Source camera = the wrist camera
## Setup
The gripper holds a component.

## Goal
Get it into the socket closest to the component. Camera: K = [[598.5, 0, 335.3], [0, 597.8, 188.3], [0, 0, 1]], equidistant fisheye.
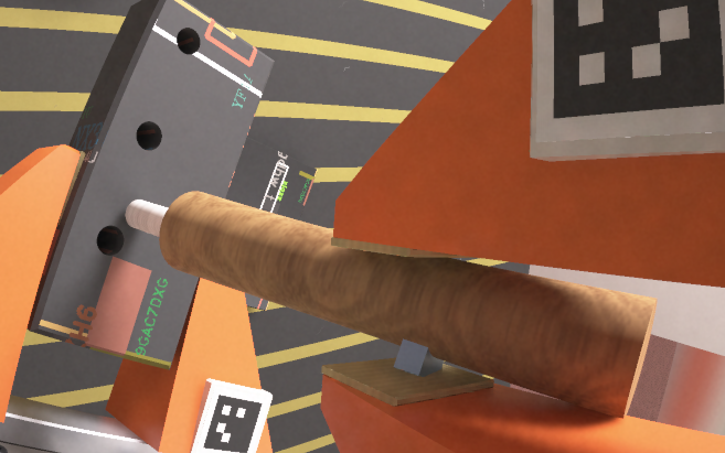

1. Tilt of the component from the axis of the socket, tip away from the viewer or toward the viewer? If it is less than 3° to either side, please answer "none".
toward
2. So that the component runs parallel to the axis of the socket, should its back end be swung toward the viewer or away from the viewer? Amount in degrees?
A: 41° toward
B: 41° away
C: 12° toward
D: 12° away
C
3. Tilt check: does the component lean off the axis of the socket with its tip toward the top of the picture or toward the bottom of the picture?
up
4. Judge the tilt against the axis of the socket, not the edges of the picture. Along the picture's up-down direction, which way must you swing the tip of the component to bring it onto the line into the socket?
Downward
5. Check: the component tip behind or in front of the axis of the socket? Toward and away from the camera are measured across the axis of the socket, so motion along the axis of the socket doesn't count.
behind
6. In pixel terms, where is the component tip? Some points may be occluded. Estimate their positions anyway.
(136, 213)
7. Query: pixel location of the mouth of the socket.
(110, 240)
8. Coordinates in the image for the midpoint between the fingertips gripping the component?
(376, 304)
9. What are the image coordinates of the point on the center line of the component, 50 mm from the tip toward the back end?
(366, 285)
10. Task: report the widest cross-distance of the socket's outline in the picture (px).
30 px
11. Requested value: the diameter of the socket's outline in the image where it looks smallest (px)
27 px
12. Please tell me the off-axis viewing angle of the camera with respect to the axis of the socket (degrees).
23°
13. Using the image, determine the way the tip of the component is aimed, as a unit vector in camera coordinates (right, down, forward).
[-0.81, -0.16, 0.57]
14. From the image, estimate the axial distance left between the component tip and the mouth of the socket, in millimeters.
1.2 mm
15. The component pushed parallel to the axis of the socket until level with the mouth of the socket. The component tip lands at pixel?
(133, 213)
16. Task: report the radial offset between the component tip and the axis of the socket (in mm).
6.8 mm
